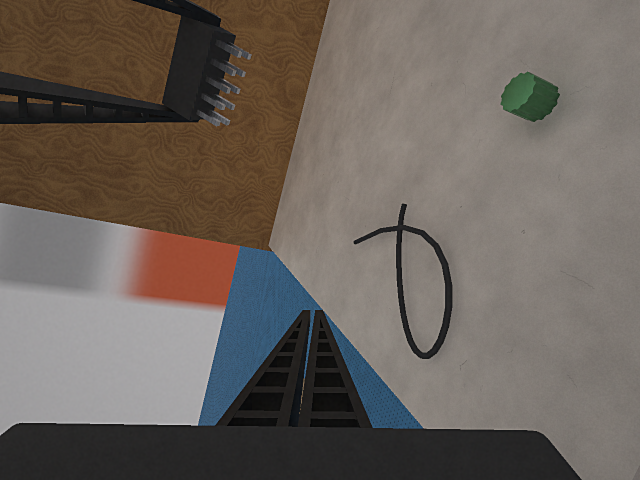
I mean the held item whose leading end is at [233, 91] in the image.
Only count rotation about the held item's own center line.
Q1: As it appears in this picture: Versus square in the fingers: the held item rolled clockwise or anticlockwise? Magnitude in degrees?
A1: 5° clockwise
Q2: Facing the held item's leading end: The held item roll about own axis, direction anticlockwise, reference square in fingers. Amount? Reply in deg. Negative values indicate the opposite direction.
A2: -5
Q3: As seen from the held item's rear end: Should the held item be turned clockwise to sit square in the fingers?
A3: Yes
